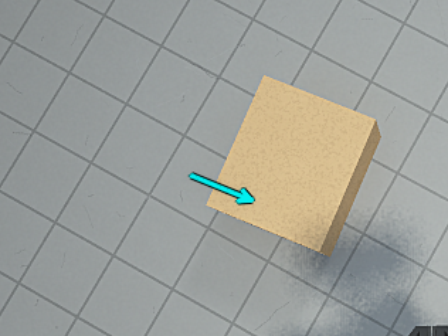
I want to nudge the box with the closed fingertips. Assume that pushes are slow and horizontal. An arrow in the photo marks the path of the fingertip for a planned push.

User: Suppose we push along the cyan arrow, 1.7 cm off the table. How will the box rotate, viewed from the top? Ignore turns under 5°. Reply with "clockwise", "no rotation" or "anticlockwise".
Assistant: anticlockwise
